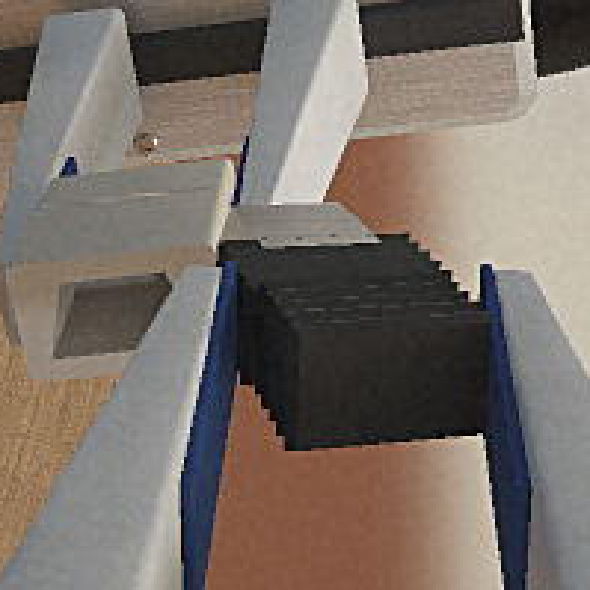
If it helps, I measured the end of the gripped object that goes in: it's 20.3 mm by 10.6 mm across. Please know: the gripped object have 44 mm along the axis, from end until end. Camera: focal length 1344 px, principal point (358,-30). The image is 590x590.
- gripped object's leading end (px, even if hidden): (282,244)
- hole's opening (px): (120,314)
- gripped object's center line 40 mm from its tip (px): (382,369)
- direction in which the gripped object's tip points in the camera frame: [-0.29, -0.10, 0.95]
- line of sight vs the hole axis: 33°
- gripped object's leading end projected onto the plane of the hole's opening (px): (286,211)

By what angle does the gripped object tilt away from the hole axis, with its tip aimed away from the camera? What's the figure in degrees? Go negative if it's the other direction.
15

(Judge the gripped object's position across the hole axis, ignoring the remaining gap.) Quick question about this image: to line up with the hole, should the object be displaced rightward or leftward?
It should be displaced leftward.

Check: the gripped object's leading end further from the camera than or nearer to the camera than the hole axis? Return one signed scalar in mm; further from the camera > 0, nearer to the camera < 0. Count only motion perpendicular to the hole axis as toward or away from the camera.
-19.9

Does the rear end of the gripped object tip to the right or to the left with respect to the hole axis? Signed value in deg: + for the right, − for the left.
14

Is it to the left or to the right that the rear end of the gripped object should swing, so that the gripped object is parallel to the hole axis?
left

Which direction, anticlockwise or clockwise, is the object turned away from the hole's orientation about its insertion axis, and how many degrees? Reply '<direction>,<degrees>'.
clockwise,12

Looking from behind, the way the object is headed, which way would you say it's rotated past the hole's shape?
Clockwise.
